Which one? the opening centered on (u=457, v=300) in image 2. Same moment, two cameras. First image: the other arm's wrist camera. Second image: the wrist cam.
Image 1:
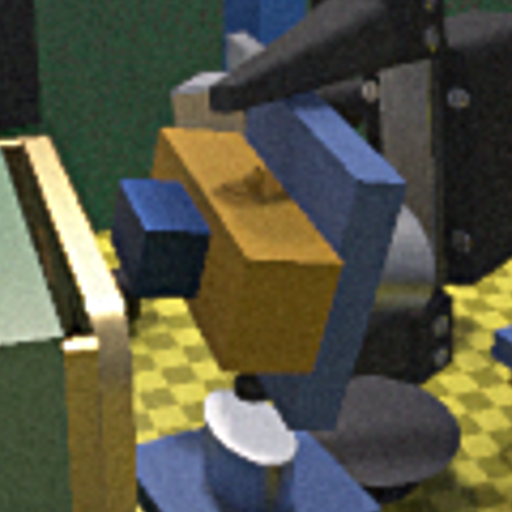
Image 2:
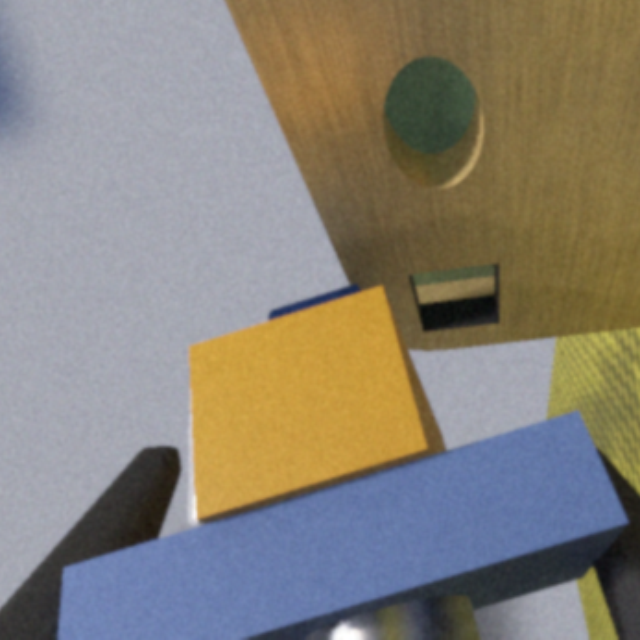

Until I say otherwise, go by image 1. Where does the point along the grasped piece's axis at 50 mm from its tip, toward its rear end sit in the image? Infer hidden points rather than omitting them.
[366, 248]
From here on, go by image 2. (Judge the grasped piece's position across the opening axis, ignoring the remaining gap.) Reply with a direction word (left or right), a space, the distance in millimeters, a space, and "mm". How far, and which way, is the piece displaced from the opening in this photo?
left 21 mm
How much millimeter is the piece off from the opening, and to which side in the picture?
21 mm to the left
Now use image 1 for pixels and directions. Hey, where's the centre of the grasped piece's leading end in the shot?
[126, 236]
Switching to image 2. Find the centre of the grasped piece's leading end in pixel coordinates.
[331, 326]
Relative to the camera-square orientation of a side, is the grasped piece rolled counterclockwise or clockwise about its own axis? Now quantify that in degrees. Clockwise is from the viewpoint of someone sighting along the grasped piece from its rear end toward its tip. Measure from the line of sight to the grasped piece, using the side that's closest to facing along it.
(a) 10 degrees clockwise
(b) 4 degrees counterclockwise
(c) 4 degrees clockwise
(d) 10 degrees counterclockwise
d
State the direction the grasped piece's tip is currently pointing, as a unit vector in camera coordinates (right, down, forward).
[-0.22, -0.75, 0.62]
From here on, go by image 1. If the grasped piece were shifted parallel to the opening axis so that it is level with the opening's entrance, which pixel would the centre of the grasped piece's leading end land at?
[101, 238]
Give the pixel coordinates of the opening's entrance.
[111, 349]
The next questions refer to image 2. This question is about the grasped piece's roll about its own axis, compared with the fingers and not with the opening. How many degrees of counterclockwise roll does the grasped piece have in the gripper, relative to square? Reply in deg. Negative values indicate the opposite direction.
12
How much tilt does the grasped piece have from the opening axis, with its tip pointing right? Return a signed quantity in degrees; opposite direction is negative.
-10
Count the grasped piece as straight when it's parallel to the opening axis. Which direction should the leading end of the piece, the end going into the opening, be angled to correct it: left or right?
right
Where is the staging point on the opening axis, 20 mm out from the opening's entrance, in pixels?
[475, 422]
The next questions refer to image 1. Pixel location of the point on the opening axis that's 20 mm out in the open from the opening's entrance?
[212, 336]
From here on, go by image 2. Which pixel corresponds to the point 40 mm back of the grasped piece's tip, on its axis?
[393, 627]
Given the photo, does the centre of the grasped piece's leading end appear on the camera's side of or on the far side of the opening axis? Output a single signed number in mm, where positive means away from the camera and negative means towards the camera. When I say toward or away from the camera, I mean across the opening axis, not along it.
-4
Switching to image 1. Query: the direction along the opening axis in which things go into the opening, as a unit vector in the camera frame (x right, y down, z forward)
[-0.99, 0.13, -0.11]
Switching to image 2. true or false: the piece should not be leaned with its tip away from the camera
true
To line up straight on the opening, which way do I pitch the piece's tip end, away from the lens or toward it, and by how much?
Toward the lens, 2°
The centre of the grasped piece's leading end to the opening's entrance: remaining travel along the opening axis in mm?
5 mm
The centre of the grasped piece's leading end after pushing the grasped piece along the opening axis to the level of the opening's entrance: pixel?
[331, 299]
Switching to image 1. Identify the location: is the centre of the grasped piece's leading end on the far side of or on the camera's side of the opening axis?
Camera's side
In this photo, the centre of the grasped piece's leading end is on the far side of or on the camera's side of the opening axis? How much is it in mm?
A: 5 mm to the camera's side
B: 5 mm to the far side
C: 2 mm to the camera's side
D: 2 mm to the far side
A
